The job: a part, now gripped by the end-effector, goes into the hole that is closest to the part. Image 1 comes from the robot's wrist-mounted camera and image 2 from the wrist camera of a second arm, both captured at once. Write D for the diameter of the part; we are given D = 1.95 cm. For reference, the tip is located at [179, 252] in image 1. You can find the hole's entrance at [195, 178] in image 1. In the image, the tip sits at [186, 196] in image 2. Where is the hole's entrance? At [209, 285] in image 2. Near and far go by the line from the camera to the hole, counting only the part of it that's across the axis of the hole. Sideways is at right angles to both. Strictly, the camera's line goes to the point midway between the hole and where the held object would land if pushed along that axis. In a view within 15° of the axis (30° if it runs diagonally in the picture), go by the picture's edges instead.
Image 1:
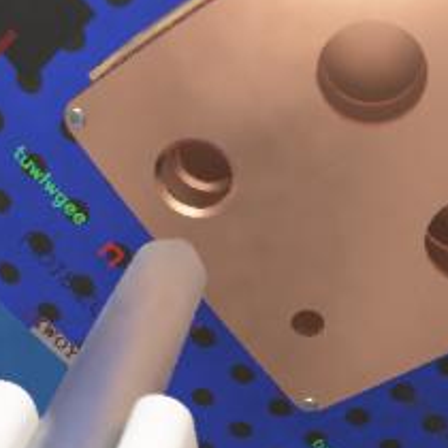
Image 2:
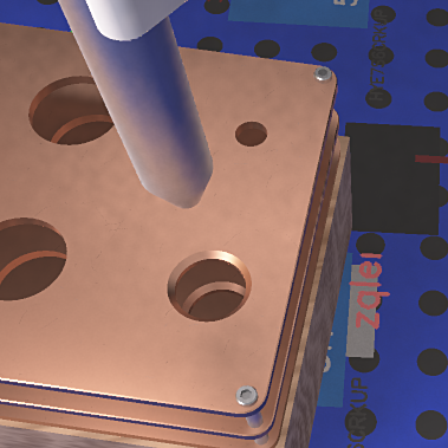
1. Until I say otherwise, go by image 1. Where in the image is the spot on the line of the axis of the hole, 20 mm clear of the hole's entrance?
[179, 209]
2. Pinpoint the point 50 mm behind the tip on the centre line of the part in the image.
[122, 369]
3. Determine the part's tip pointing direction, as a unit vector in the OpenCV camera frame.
[0.00, -0.43, 0.90]
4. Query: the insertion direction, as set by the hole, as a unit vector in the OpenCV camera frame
[-0.01, -0.46, 0.89]
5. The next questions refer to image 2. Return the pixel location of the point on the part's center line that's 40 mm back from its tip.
[144, 84]
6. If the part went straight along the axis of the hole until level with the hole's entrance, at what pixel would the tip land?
[211, 270]
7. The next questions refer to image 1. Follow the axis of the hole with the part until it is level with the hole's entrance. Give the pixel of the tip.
[207, 191]
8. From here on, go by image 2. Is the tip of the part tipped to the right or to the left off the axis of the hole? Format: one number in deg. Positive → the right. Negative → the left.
2
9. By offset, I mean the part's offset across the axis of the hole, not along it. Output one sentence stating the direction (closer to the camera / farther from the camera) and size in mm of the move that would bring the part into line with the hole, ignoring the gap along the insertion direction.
Move it 5.1 mm closer to the camera.
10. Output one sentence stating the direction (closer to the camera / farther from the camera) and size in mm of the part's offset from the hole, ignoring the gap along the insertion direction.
The part is 5.1 mm farther from the camera.
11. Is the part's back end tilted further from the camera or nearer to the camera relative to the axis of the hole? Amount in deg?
Nearer, 1°
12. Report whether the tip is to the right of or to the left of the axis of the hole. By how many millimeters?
Right, 2.0 mm
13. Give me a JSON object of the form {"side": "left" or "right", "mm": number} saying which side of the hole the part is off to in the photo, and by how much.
{"side": "right", "mm": 2.0}
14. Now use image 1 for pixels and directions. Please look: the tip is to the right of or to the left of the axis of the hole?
Right
